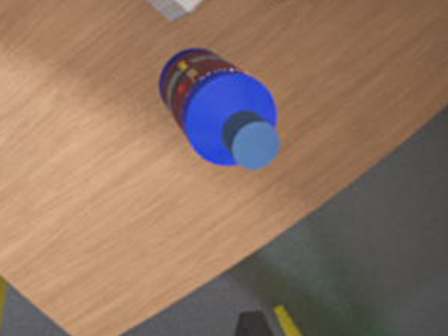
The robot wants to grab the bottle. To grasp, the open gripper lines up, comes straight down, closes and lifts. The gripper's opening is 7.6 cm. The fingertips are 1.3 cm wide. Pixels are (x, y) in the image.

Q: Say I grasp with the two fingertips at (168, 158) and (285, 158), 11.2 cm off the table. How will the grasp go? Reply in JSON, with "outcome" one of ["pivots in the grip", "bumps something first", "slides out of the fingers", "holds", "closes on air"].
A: {"outcome": "slides out of the fingers"}
